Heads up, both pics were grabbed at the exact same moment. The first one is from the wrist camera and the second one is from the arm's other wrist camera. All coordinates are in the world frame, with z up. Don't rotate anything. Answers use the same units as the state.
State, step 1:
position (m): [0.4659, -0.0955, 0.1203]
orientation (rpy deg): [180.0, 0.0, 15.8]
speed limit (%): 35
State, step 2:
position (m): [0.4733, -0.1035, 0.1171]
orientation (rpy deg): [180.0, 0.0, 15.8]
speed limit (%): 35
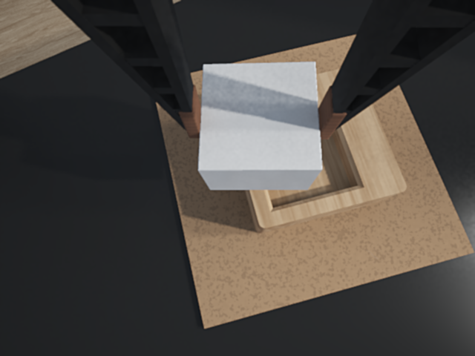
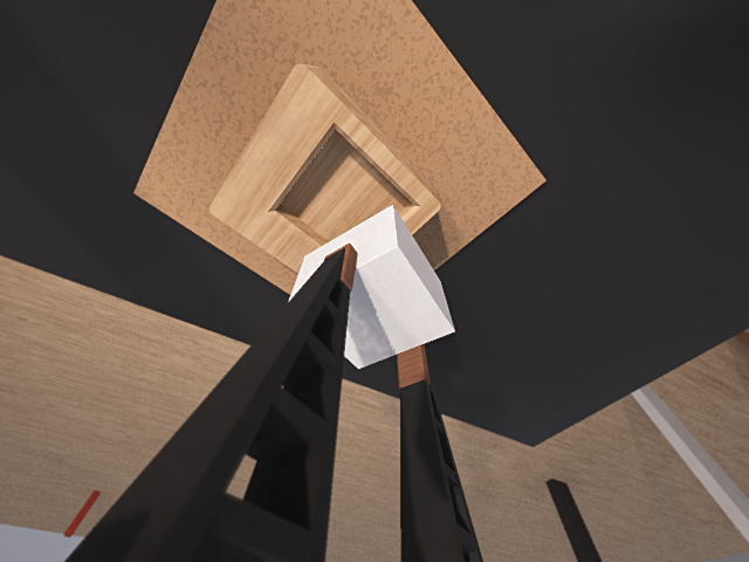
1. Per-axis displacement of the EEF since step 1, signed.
[0.0074, -0.0080, -0.0032]

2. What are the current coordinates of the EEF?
[0.4733, -0.1035, 0.1171]

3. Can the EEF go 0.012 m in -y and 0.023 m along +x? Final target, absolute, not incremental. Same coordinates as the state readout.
[0.4963, -0.1155, 0.1171]
